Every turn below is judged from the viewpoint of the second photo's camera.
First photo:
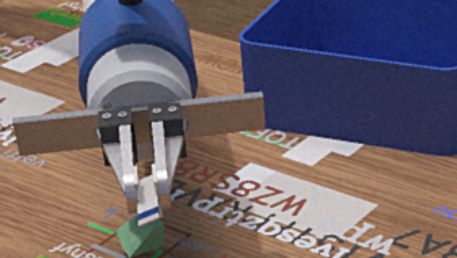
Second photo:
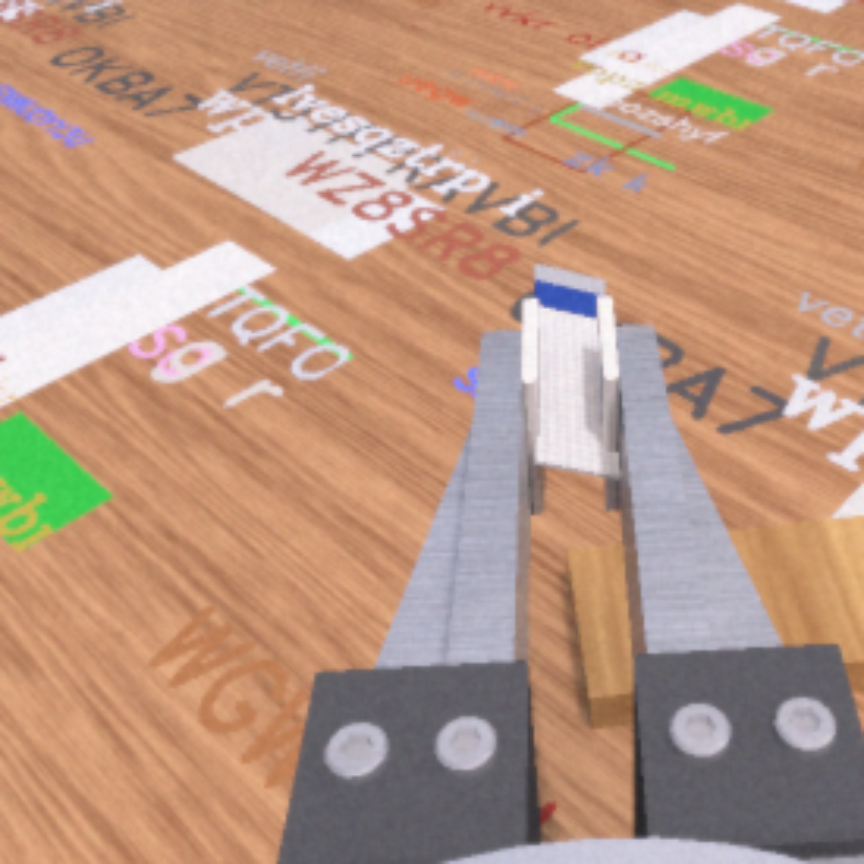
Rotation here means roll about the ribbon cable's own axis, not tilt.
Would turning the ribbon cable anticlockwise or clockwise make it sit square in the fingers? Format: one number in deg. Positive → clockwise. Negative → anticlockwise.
-18
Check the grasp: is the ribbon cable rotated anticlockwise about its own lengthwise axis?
No
